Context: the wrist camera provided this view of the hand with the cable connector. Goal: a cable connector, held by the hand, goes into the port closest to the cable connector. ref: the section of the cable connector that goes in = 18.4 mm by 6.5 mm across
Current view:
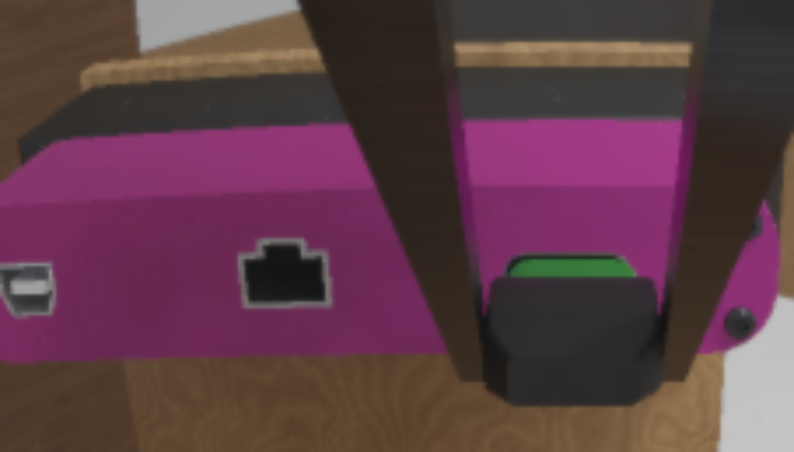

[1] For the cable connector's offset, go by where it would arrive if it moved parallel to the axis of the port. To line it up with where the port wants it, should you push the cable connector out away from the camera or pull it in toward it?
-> Push out
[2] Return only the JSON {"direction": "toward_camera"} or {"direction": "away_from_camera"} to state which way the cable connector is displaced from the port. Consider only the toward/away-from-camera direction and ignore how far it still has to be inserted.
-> {"direction": "toward_camera"}
